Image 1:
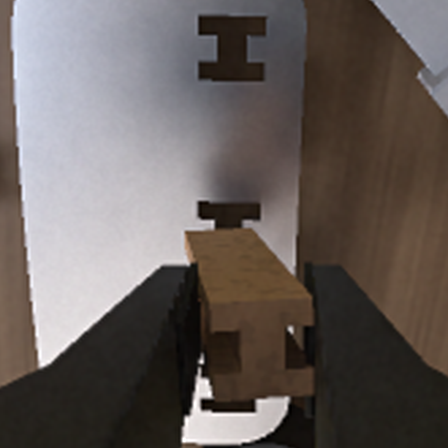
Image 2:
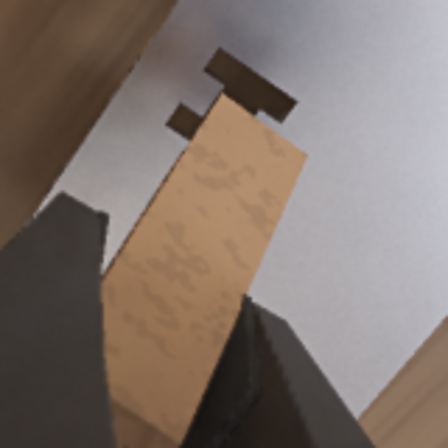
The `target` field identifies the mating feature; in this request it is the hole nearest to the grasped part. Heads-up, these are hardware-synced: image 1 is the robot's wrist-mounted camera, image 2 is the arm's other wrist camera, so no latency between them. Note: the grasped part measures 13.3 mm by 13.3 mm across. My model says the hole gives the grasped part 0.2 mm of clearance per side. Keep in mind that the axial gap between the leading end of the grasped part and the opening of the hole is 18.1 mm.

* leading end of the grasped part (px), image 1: (219, 262)
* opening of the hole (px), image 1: (228, 231)
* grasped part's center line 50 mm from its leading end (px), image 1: (251, 327)
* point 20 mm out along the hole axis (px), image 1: (222, 268)
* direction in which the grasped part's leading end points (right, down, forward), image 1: [-0.21, -0.27, 0.94]
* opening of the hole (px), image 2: (231, 113)
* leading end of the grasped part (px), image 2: (237, 162)
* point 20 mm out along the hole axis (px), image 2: (235, 162)
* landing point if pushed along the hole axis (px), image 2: (233, 118)
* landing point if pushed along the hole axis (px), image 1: (225, 229)
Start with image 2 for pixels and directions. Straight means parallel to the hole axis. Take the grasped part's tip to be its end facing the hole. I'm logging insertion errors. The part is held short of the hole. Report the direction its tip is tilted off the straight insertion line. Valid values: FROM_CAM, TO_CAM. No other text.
TO_CAM
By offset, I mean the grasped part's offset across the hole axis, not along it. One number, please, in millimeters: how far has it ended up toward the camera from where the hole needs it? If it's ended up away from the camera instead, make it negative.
-0.8 mm
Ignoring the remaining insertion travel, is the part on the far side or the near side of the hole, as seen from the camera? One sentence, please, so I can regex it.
It is on the far side.
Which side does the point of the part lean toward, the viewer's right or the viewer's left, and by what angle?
The viewer's right, 15°
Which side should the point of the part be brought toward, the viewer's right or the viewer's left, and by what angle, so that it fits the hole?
The viewer's left, 15°
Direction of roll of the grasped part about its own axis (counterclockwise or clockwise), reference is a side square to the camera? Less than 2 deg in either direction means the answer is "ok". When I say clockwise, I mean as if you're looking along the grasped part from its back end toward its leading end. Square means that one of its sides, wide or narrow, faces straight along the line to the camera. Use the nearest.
clockwise
